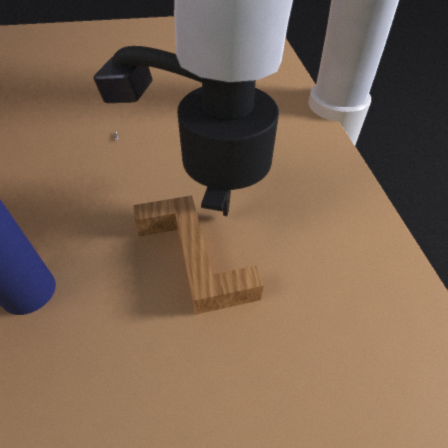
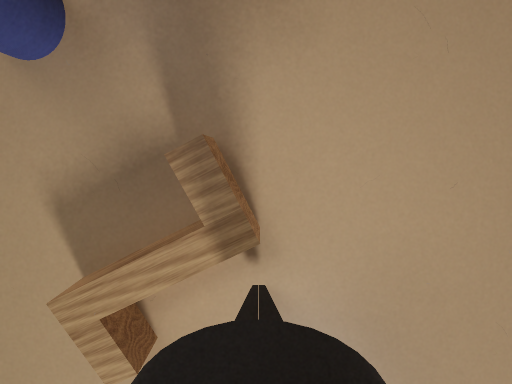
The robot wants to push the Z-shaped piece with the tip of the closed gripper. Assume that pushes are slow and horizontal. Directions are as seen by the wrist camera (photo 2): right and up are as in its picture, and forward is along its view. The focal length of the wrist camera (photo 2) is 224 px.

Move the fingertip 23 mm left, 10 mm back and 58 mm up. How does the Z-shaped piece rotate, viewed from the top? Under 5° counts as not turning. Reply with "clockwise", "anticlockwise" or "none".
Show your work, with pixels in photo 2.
The push goes from (258, 287) to (220, 197).
In photo 2, it goes mostly up.
The center of mass is at (160, 262). Projected to the push's height, it's at (164, 258).
The push's line passes right of the center of mass.
Pushing up, right of the center of mass, turns it counterclockwise.
Answer: anticlockwise
